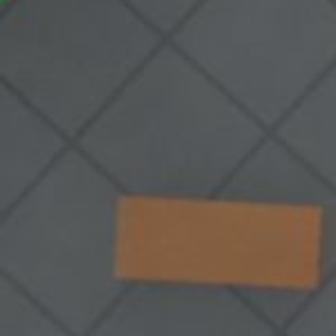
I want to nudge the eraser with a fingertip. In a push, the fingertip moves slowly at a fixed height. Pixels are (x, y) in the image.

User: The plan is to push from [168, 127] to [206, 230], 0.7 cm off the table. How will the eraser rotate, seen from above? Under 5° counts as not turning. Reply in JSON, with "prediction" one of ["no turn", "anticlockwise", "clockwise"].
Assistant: {"prediction": "anticlockwise"}
